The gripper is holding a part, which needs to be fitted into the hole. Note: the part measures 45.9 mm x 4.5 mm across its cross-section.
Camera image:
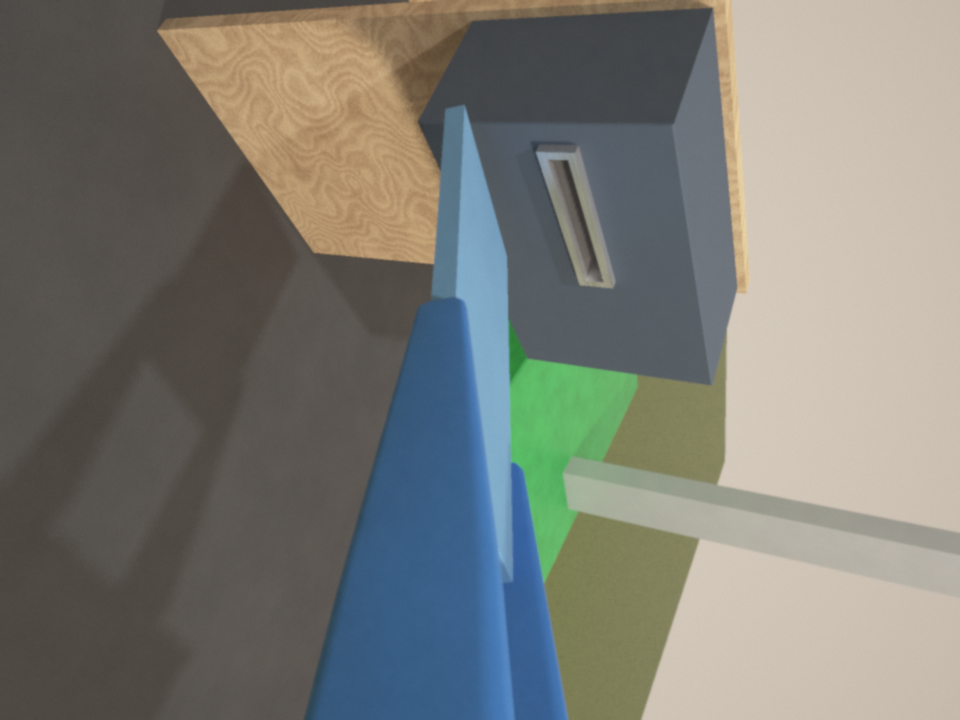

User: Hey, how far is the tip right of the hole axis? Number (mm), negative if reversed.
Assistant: -27.0
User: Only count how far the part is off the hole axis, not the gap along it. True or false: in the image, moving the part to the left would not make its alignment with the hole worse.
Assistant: False
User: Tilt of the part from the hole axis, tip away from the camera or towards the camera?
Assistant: Away
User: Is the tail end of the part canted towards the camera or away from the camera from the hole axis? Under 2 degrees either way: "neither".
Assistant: Towards
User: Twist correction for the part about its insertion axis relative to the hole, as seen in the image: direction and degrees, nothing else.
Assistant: counterclockwise 2°
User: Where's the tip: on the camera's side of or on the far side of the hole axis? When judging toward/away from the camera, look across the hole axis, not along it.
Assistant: Camera's side
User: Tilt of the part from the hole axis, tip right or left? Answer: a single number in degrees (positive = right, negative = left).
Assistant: -15
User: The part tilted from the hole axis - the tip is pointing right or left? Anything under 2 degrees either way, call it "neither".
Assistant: Left
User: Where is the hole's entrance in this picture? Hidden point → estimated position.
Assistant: [577, 225]
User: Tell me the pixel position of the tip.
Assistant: [478, 188]
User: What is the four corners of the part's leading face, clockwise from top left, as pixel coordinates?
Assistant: [445, 108], [464, 104], [507, 256], [490, 259]
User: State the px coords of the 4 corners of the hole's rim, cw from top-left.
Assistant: [547, 159], [568, 160], [603, 282], [585, 280]
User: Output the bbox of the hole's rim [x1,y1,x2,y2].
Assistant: [547, 159, 603, 282]
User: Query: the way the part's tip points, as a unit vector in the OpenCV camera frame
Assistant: [0.01, -0.73, 0.68]
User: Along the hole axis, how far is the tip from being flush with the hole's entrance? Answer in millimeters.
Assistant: 7.4 mm
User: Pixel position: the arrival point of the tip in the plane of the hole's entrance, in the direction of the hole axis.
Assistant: [488, 166]
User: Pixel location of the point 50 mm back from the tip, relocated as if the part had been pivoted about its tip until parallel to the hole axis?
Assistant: [400, 353]
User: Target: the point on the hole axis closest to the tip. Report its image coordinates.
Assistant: [569, 247]
